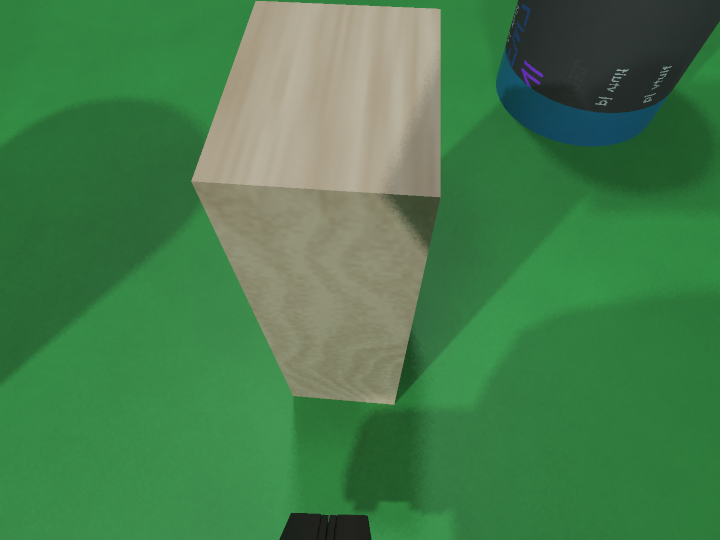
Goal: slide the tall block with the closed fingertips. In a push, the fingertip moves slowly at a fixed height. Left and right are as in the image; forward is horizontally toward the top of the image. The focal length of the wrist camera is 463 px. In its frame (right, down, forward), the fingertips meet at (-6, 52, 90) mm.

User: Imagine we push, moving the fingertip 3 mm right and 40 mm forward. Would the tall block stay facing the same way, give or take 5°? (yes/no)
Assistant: yes

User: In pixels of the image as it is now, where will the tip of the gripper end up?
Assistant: (346, 341)

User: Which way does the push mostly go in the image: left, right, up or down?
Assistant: up

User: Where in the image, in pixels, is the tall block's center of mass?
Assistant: (344, 260)
